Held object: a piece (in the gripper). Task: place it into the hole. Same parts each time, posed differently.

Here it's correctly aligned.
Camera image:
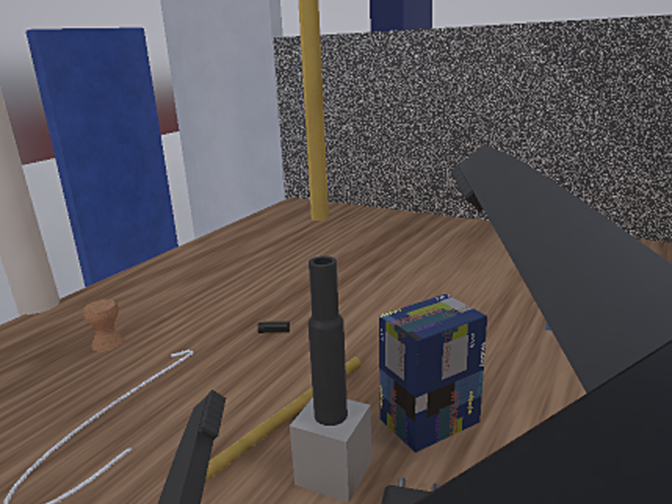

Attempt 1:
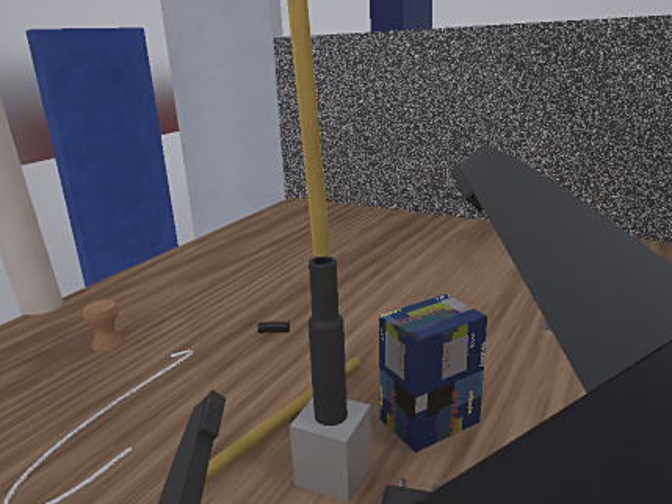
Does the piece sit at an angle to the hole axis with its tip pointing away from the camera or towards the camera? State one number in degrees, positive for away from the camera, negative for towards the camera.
-1
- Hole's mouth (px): (322, 261)
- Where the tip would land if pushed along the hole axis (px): (322, 261)
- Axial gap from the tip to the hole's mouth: 4 mm

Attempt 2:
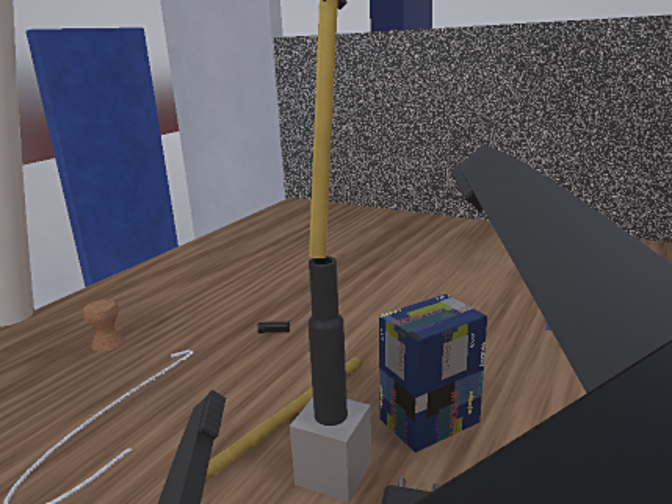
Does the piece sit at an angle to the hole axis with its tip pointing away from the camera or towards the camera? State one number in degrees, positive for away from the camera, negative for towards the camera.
-11
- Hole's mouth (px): (322, 261)
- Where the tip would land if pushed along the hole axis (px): (317, 260)
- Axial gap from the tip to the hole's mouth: 2 mm

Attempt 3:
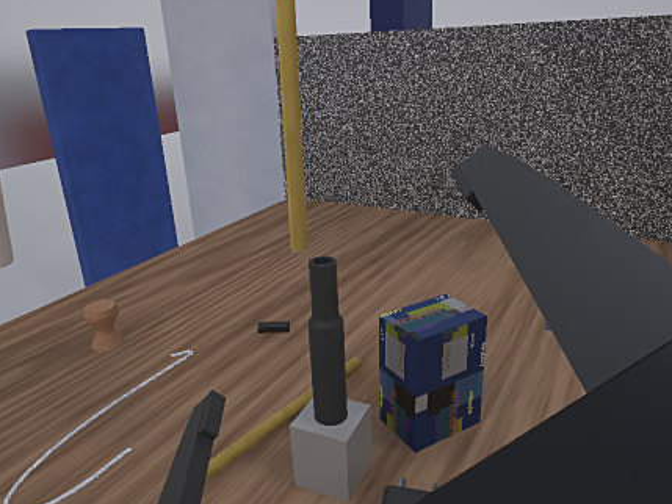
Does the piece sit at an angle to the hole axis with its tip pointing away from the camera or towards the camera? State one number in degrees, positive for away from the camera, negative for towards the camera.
-1
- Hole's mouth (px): (322, 261)
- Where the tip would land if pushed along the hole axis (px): (300, 257)
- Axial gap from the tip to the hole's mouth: 5 mm

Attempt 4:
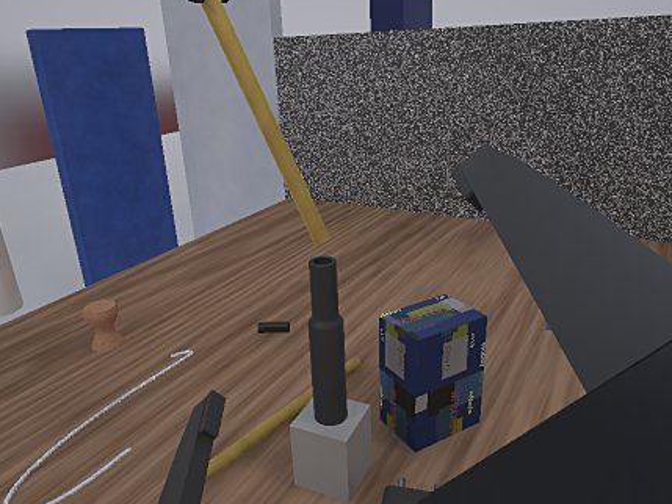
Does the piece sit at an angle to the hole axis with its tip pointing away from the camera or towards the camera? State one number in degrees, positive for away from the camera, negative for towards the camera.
-4
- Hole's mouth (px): (322, 261)
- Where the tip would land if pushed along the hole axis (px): (323, 258)
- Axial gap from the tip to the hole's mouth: 10 mm

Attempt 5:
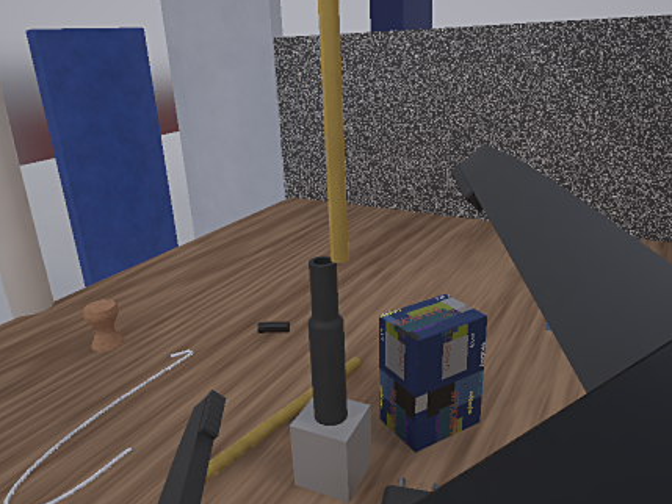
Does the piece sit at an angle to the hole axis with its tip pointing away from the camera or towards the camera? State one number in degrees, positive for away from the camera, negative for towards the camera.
0
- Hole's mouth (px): (322, 261)
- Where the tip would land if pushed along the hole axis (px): (340, 267)
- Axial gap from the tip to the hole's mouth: 5 mm

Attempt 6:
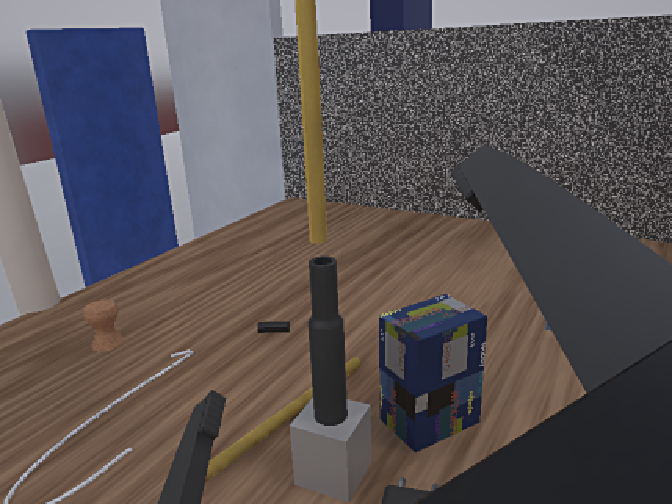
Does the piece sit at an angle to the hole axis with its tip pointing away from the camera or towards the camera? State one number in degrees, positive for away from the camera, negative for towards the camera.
-2
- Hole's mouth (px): (322, 261)
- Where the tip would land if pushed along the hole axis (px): (320, 267)
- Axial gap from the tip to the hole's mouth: 15 mm

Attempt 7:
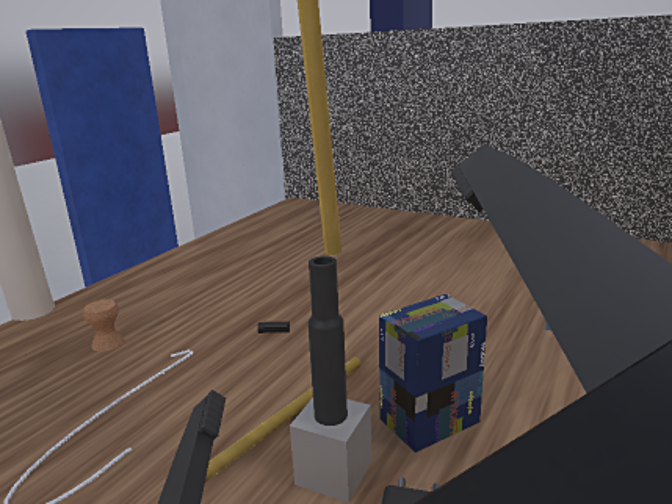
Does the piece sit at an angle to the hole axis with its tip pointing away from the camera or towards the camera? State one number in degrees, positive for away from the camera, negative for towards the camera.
7
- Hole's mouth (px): (322, 261)
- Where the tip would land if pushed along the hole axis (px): (333, 259)
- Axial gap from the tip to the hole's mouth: 5 mm
